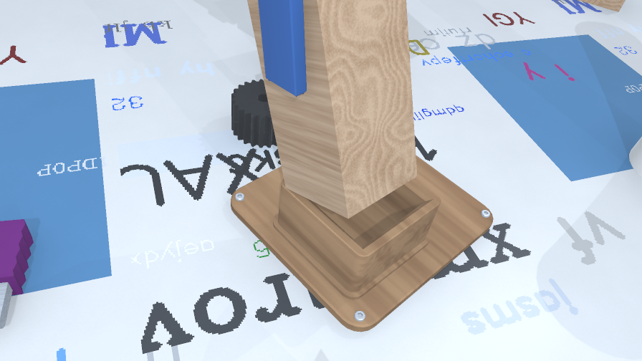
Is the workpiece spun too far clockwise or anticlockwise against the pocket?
clockwise

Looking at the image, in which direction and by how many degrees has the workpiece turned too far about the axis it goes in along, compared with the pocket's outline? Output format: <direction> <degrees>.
clockwise 2

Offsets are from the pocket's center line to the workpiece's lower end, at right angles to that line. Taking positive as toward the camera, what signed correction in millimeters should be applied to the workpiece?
-5 mm

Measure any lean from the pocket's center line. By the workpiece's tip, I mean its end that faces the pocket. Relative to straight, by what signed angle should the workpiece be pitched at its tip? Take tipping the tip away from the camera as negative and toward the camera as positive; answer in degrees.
-13°

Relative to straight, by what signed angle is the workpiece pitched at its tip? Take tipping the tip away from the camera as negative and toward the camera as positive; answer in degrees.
+13°

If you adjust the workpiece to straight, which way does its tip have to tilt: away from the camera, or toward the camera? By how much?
Away from the camera, 13 degrees

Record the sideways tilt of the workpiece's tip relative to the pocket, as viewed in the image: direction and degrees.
Right, 18°

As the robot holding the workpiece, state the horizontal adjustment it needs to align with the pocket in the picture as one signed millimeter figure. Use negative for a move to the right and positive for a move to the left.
-5 mm
